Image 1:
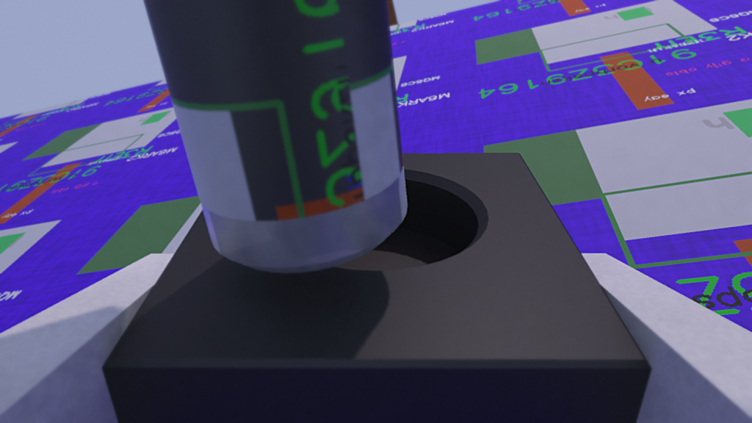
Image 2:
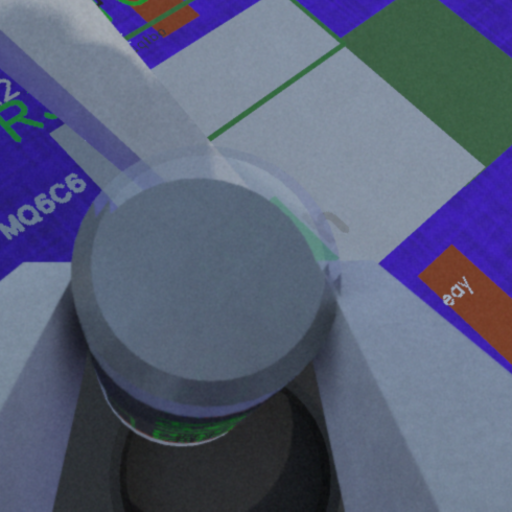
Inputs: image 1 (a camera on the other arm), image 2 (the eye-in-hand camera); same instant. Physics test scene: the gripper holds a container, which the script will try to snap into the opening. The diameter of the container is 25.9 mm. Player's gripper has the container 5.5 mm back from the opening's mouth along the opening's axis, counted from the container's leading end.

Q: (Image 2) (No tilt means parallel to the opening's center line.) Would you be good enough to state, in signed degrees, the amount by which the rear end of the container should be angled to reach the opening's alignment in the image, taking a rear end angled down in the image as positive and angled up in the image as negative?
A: +4°
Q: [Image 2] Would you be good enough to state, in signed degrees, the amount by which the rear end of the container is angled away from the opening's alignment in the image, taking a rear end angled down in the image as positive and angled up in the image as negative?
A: -4°
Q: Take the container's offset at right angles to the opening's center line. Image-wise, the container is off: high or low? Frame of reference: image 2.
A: High
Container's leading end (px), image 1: [312, 228]
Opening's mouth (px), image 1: [376, 209]
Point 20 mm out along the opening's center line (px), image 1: [375, 89]
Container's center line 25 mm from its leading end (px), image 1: [276, 36]
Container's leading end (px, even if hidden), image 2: [181, 360]
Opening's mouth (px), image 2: [225, 474]
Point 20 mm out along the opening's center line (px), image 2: [228, 479]
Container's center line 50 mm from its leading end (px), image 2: [206, 271]
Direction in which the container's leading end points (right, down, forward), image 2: [-0.07, 0.35, 0.93]
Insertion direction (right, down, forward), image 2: [0.01, 0.28, 0.96]
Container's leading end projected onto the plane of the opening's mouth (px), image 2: [182, 364]
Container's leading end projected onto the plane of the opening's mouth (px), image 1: [314, 262]
